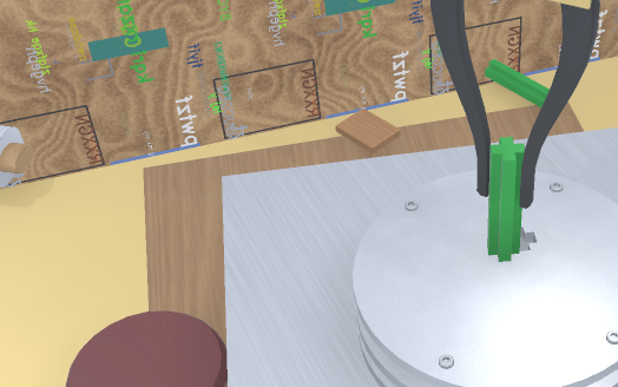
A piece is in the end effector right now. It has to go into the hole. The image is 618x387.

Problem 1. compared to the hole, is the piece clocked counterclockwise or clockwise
clockwise

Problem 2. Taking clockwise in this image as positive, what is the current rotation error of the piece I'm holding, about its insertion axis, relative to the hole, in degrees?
+6.3°

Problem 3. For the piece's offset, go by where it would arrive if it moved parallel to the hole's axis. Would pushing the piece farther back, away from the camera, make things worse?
No

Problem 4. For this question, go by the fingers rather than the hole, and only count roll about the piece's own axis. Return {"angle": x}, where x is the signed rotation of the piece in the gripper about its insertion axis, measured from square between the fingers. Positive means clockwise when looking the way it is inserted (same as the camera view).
{"angle": -27.5}

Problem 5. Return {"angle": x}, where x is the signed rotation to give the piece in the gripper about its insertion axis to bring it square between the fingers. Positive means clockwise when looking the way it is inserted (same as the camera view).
{"angle": 27.5}

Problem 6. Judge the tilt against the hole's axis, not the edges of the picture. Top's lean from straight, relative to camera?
2.7° toward the camera.

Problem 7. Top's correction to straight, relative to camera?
2.7° away from the camera.

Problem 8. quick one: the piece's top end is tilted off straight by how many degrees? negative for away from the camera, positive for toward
+2.7°

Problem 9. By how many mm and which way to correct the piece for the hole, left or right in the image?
6.1 mm right
